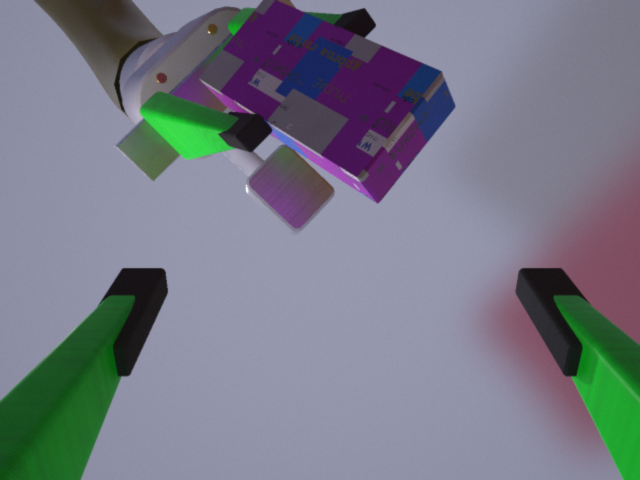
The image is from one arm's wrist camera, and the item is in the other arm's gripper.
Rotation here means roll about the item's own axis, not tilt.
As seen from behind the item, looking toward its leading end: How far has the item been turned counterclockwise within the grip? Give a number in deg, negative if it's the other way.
-6.9
